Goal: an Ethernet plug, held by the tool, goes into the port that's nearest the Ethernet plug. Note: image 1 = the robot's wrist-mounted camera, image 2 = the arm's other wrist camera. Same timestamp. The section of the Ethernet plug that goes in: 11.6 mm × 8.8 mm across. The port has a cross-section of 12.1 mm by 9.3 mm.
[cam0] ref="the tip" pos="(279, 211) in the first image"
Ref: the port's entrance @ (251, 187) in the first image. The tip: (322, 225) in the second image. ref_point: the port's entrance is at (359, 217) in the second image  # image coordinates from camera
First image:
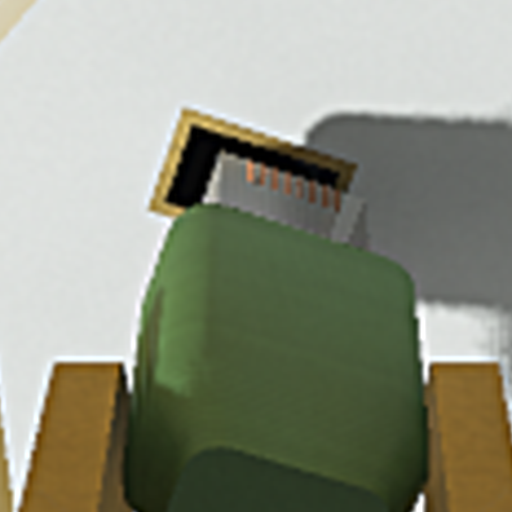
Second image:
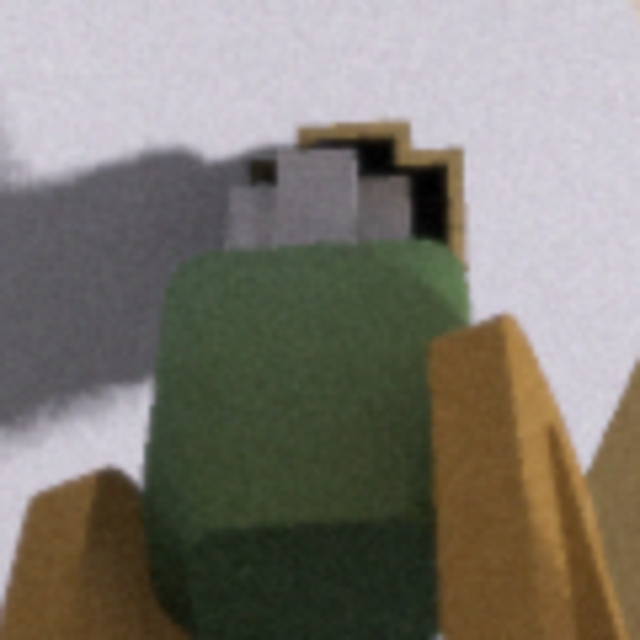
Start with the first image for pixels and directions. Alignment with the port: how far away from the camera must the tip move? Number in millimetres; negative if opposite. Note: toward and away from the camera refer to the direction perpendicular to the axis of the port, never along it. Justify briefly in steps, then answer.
The first image: tip at (279, 211), port at (251, 187)
The second image: tip at (322, 225), port at (359, 217)
Let g be the gap along the axis, d the offset away from the first image's camera, and s the offset to the right in the first image
s ≈ 2.2 mm
In the first image it looks 1.7 mm out along the axis: 0.41 g + 0.91 d - 0.01 s = 1.7
In the second image it looks 0.5 mm out along the axis: 0.42 g - 0.85 d + 0.32 s = 0.5
Solving: g = 1.7 mm, d = 1.1 mm
Answer: -1.1

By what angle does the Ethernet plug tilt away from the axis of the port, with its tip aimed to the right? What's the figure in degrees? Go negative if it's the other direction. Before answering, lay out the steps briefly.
Tip at (279, 211)
30 mm back along its center line: (276, 409)
If it were straight, that would be at (275, 408)
The difference has a component of 0.8 px to the right
At about 15.39 px/mm, that's 0.8 / 15.39 = 0.1 mm
Its tail end leans asin(0.1 / 30) = 0° that way
Answer: 0

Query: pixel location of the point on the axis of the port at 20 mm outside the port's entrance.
(246, 307)

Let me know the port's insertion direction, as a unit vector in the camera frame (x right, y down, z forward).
[0.00, -0.53, 0.85]

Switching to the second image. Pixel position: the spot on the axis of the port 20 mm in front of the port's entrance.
(361, 359)

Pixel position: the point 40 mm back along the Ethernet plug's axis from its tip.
(316, 554)

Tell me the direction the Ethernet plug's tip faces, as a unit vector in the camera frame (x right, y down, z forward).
[0.00, -0.53, 0.84]

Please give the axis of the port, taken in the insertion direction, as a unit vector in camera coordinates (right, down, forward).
[0.00, -0.53, 0.85]

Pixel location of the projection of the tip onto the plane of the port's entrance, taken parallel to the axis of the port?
(323, 214)

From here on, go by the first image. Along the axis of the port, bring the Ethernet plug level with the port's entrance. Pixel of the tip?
(279, 201)

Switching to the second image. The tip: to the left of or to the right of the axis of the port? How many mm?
Left, 2.4 mm

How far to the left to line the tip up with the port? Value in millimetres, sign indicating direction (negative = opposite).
-2.4
